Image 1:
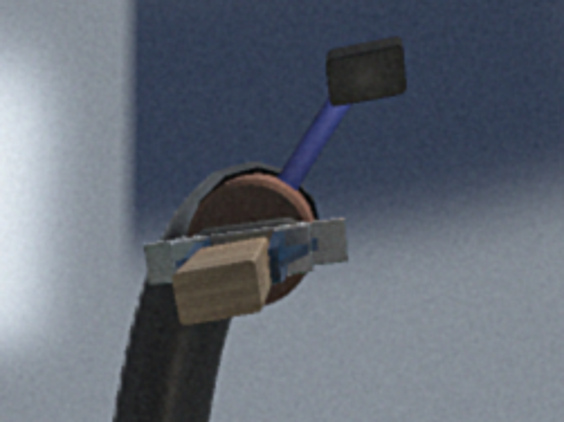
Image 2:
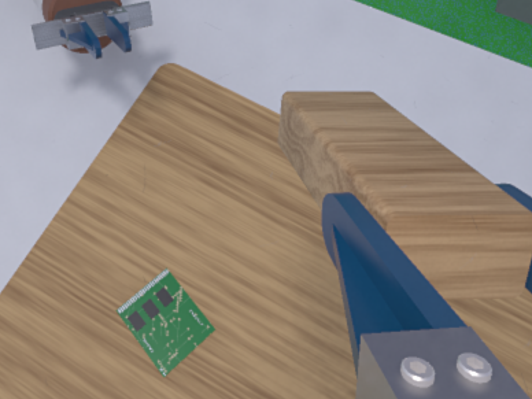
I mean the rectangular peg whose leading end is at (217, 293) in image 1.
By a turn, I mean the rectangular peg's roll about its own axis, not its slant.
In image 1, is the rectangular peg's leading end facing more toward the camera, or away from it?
Toward
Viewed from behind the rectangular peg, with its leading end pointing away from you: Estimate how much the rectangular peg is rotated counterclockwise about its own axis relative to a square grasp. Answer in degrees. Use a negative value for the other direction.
-3
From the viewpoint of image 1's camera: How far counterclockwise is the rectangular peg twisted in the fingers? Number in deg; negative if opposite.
3
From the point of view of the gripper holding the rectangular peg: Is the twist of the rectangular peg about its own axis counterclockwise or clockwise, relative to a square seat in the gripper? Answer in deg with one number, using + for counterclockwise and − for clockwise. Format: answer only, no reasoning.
-3
